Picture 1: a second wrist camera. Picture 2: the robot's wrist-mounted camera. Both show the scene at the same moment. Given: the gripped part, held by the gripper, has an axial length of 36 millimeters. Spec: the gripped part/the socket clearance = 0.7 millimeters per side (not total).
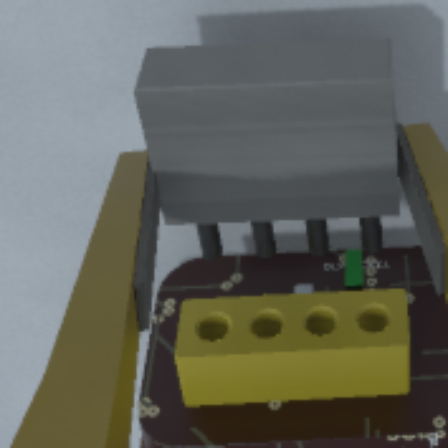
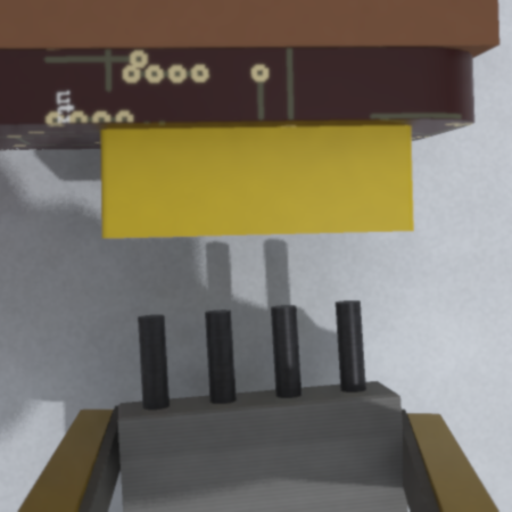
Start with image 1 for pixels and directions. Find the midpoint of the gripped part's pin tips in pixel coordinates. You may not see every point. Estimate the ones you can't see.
[292, 249]

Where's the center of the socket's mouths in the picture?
[293, 321]

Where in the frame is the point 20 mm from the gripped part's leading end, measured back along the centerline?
[278, 151]

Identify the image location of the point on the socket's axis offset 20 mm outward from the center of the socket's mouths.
[285, 229]

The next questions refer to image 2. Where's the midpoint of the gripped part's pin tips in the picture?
[250, 308]

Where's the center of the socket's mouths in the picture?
[255, 233]

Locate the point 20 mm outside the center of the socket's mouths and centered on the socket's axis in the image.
[259, 410]

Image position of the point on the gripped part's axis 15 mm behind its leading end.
[258, 434]

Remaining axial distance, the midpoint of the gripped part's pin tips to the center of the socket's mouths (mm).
9.2 mm

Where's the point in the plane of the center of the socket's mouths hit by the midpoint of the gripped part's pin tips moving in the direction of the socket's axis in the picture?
[249, 232]

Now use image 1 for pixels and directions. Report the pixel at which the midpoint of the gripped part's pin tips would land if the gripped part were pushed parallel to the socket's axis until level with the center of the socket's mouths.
[296, 289]

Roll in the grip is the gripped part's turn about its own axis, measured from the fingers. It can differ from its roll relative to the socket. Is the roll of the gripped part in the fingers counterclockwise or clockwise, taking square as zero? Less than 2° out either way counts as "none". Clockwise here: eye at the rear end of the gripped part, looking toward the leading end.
Clockwise

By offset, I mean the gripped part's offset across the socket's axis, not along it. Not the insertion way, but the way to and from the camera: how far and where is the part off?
5.9 mm too far from the camera

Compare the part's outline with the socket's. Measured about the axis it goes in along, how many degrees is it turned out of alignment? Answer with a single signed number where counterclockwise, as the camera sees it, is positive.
-3 degrees

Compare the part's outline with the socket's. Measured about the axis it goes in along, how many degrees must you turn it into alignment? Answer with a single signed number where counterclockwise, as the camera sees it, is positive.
+3 degrees
